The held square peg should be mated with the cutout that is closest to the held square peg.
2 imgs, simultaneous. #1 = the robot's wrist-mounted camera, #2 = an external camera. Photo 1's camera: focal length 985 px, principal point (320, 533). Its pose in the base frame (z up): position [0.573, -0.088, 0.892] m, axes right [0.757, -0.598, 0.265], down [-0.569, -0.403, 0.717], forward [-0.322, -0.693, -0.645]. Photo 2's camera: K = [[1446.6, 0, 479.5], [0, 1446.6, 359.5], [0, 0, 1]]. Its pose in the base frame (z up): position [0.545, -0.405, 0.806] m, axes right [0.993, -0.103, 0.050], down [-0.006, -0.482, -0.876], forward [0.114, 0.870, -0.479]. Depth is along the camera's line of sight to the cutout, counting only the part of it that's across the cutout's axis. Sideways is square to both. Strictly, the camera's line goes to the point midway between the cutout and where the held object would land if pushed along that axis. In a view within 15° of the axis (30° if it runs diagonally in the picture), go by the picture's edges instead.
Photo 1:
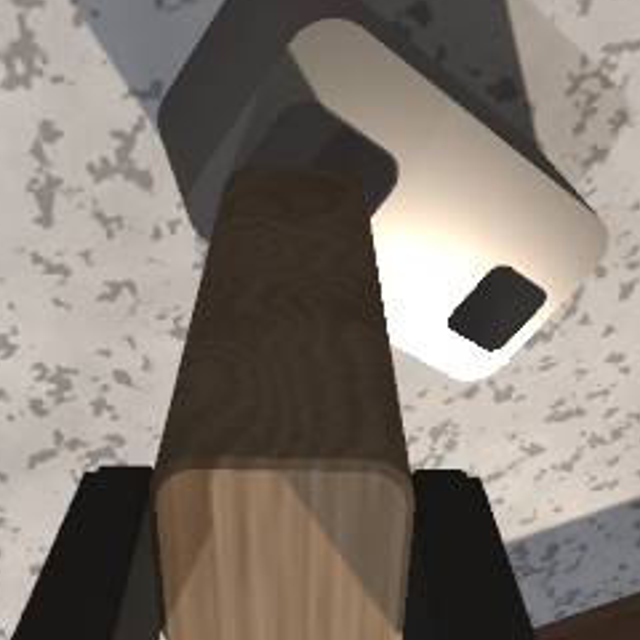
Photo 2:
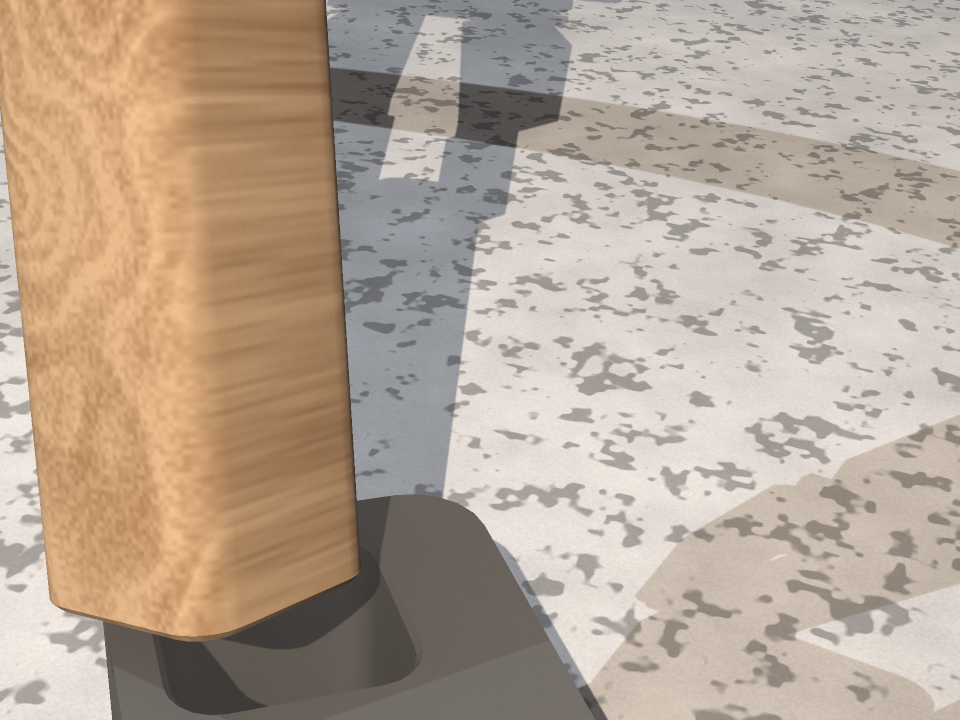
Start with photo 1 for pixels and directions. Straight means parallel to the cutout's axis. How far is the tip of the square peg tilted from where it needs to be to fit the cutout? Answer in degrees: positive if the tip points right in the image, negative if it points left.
+8°
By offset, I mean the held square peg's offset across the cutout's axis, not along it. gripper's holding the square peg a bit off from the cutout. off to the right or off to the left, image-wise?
to the left
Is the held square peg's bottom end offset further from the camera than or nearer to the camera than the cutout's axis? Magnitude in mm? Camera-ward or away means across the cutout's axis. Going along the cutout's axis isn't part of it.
further, 5.3 mm
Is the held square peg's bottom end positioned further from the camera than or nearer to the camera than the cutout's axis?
further
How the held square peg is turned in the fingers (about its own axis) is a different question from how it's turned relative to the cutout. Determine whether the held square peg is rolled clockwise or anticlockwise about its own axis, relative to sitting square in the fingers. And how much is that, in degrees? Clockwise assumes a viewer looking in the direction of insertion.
0 deg
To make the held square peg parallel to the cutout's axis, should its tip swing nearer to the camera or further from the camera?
nearer
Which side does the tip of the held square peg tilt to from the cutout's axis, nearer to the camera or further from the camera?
further
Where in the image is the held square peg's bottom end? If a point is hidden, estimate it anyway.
(294, 239)
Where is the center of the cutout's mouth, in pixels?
(310, 191)
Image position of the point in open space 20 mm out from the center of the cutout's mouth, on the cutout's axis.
(332, 232)
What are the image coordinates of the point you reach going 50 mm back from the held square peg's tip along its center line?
(291, 316)
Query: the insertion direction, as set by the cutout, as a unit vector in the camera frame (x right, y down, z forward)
[-0.26, -0.72, 0.64]
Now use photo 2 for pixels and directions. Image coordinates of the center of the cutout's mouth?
(280, 616)
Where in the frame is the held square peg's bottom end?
(208, 590)
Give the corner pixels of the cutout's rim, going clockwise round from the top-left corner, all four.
(144, 564), (365, 531), (428, 672), (177, 718)
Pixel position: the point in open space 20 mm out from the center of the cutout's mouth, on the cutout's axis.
(277, 508)
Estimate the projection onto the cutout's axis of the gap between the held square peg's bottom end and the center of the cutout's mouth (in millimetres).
7.4 mm
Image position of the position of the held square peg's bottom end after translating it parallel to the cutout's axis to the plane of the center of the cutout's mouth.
(210, 629)
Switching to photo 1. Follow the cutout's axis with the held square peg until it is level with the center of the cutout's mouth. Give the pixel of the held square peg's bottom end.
(287, 225)
